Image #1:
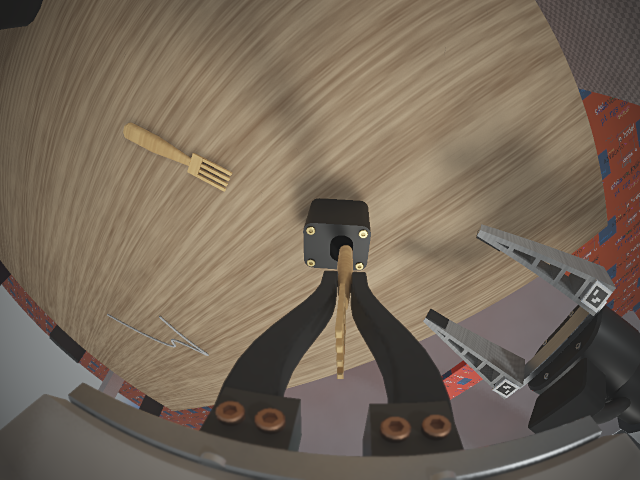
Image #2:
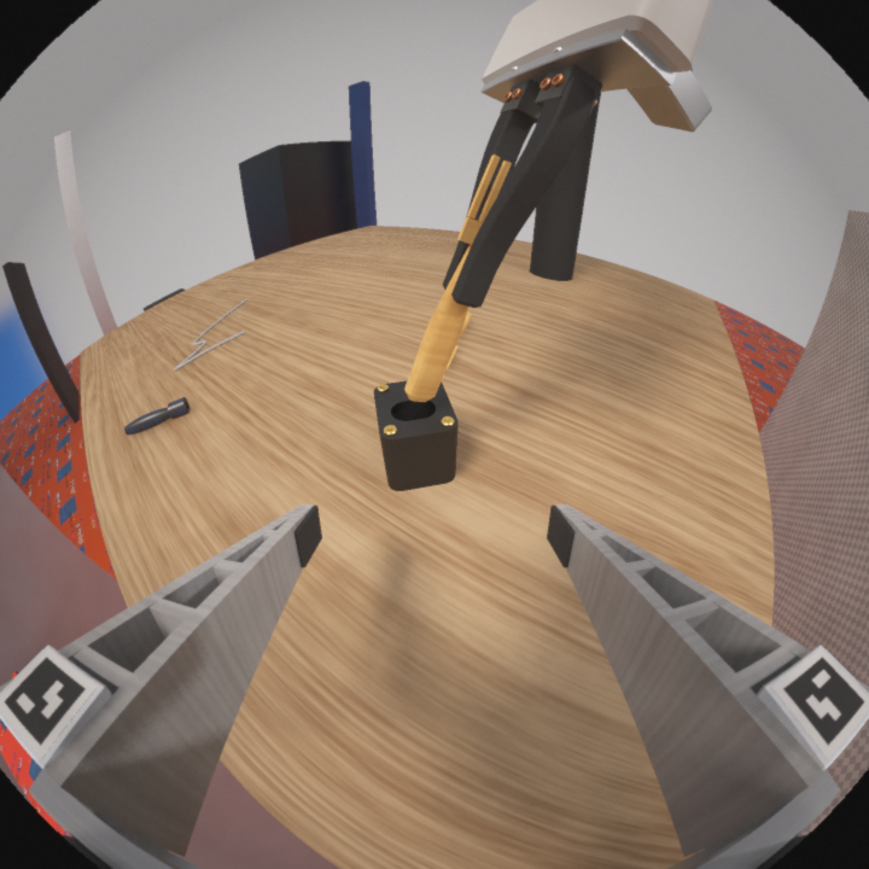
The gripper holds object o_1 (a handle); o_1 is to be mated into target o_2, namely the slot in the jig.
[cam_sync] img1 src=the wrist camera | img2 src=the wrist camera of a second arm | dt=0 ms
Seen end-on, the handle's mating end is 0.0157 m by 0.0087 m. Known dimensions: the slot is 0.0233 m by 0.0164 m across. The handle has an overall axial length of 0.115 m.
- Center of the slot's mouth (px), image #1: [341, 249]
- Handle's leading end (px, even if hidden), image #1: [346, 255]
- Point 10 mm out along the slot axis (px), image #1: [340, 257]
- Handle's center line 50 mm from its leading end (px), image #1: [344, 281]
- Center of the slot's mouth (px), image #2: [413, 409]
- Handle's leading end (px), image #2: [417, 398]
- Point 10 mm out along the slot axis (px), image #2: [412, 393]
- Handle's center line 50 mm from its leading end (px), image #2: [454, 304]
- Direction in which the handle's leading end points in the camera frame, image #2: [-0.33, 0.75, 0.57]
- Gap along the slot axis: 9.4 mm
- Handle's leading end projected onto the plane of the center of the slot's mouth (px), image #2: [418, 413]
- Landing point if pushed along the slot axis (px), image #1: [346, 247]

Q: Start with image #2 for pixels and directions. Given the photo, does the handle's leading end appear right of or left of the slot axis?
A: Right

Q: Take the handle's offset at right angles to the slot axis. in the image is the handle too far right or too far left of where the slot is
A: too far right

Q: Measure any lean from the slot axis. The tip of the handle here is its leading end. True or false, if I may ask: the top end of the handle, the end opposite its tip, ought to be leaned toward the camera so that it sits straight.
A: True

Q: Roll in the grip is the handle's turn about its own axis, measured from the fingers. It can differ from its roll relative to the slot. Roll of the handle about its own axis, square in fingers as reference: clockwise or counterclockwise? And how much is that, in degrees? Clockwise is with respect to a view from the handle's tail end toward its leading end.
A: Counterclockwise, 5 degrees

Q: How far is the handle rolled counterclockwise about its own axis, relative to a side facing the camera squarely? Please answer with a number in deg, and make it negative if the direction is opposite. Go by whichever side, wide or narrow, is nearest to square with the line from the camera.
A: 28

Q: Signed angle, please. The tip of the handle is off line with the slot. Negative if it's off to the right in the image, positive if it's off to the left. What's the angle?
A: 21°

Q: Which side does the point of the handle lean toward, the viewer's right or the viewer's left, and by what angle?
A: The viewer's left, 21°

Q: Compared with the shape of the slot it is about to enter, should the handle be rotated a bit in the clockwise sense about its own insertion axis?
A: Yes

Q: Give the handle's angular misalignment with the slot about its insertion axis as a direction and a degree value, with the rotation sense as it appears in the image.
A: anticlockwise 7 deg

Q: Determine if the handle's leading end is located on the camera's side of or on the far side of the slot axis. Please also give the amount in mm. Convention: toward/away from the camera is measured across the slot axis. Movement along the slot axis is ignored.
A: Camera's side, 3.3 mm

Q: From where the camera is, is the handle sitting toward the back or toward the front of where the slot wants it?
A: front

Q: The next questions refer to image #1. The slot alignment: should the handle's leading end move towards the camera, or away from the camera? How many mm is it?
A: Away, 1.9 mm

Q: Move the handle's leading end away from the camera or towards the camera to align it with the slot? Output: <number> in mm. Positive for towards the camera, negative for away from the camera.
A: -1.9
